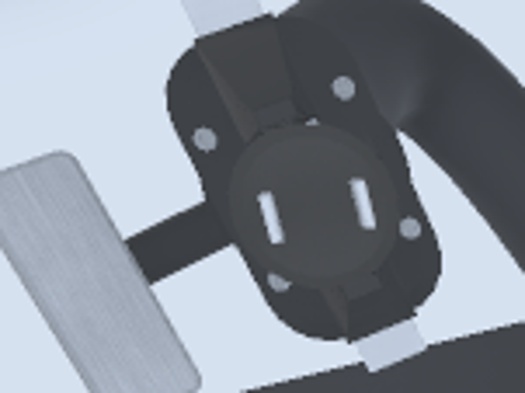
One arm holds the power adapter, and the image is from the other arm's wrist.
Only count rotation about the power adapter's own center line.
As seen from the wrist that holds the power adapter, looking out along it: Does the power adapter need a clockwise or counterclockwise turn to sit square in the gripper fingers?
Clockwise

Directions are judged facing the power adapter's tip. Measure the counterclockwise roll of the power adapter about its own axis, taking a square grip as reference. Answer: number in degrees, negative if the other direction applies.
-12

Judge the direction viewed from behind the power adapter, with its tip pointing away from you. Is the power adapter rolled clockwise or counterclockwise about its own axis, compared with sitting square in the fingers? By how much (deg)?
12° counterclockwise

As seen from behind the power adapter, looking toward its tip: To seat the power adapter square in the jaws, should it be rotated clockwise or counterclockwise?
Clockwise
